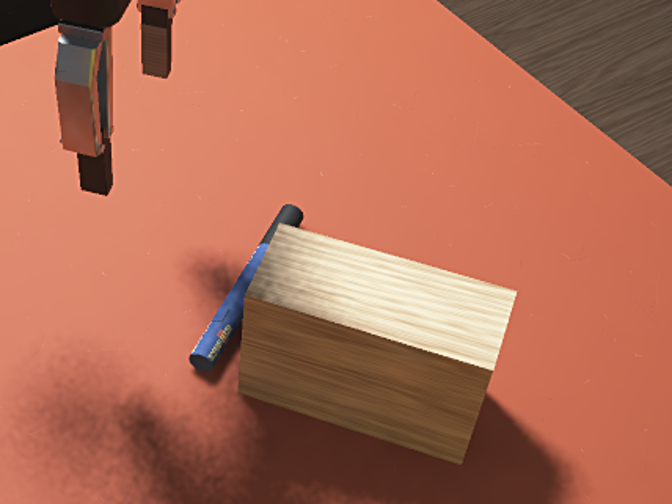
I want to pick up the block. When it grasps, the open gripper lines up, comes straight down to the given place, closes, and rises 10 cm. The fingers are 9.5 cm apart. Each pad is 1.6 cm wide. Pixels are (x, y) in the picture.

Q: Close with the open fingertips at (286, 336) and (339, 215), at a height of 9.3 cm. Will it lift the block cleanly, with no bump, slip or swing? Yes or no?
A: No
